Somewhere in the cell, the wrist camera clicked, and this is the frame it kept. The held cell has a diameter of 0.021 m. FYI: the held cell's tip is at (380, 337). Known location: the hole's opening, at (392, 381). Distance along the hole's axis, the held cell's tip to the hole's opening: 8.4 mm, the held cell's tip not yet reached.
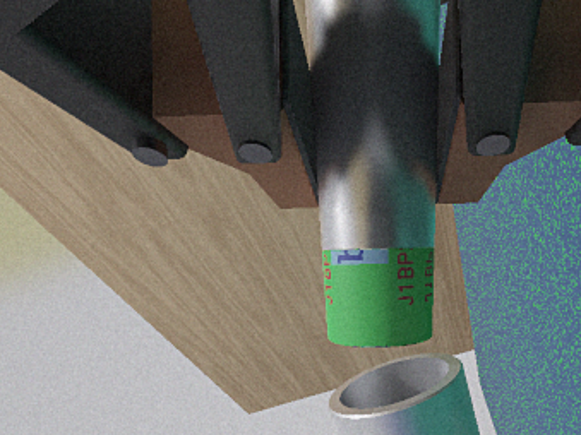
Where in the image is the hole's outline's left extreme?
(339, 398)
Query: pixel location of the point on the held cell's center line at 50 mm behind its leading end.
(373, 24)
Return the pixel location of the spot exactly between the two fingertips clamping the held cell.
(377, 164)
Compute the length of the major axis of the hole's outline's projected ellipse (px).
113 px
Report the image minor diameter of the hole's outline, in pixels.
39 px
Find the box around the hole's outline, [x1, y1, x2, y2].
[339, 357, 448, 408]
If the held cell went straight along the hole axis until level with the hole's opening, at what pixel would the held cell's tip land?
(392, 374)
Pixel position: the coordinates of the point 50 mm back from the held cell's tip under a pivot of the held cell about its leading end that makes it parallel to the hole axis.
(282, 35)
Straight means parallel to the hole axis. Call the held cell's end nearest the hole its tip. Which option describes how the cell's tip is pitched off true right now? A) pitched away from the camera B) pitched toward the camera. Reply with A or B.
B
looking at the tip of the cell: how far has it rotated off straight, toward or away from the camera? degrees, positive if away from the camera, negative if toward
-2.1°
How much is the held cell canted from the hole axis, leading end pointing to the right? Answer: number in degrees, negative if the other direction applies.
-16.7
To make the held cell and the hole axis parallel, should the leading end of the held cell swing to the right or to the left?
right
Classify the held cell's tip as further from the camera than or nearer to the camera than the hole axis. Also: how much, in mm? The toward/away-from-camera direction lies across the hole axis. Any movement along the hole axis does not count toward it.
further, 3.8 mm
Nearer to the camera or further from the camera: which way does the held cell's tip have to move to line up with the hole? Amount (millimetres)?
nearer, 3.8 mm
